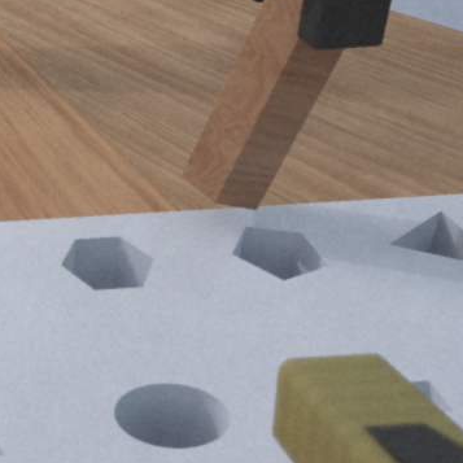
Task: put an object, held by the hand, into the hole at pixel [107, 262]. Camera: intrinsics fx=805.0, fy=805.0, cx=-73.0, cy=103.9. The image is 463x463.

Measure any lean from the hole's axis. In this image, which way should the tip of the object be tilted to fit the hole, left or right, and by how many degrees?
Right, 15 degrees

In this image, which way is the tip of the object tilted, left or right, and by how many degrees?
Left, 15 degrees

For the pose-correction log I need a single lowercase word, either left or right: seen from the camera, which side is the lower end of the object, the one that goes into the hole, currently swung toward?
left

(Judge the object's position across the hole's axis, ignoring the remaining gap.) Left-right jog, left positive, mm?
26.8 mm

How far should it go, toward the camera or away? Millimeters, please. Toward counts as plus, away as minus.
+30.9 mm
